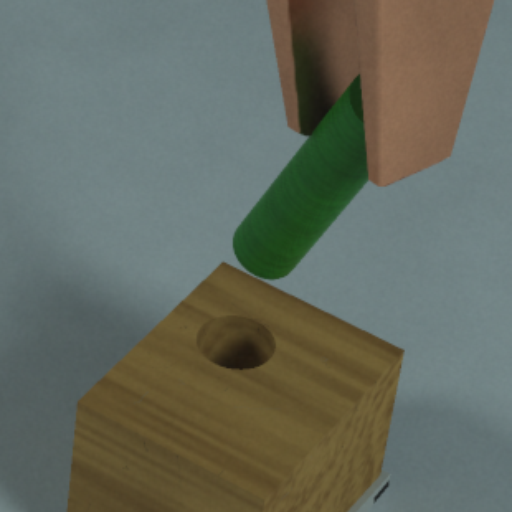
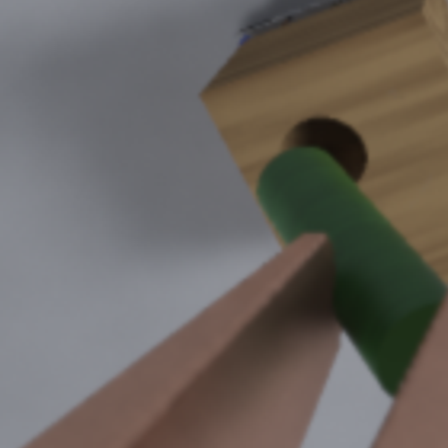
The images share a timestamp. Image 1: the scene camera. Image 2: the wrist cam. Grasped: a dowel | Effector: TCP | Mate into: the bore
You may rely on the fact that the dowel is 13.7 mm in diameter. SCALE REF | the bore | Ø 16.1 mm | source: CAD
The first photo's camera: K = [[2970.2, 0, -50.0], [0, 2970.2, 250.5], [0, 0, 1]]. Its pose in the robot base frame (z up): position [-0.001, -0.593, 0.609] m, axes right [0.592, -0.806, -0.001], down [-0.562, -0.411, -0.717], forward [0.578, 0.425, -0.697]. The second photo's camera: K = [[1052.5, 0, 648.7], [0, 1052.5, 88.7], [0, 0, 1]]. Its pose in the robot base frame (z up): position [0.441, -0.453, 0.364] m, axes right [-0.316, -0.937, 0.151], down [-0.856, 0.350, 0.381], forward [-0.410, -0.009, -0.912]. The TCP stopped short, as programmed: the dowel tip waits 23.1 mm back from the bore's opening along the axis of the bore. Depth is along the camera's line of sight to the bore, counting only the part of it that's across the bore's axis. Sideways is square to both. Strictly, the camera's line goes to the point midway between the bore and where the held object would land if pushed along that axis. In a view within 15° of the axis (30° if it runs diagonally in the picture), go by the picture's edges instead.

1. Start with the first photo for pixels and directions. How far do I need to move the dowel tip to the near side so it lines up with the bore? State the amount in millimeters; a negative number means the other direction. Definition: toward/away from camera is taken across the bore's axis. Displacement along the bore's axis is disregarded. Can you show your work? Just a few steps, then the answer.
The first photo: tip at (265, 248), bore at (235, 342)
The second photo: tip at (299, 185), bore at (323, 156)
Let g be the gap along the axis, d the offset away from the first photo's camera, and s the offset to the right in the first photo
s ≈ 3.1 mm
In the first photo it looks 19.1 mm out along the axis: 0.74 g + 0.67 d = 19.1
In the second photo it looks -1.8 mm across the axis (right is positive): -0.95 d + 0.31 s = -1.8
Solving: g = 23.2 mm, d = 2.9 mm
=> 2.9

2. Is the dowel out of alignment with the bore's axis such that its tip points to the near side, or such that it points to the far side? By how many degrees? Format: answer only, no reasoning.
Far side, 19 degrees
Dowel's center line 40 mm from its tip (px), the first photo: (344, 151)
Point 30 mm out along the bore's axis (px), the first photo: (251, 229)
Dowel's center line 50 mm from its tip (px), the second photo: (405, 321)
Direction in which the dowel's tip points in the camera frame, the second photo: [-0.54, -0.27, 0.80]
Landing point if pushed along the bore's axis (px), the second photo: (322, 135)
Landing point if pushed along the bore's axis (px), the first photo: (252, 334)

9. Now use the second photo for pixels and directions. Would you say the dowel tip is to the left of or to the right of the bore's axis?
Left

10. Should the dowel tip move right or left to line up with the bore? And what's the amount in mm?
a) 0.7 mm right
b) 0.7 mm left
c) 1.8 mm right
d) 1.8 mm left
c
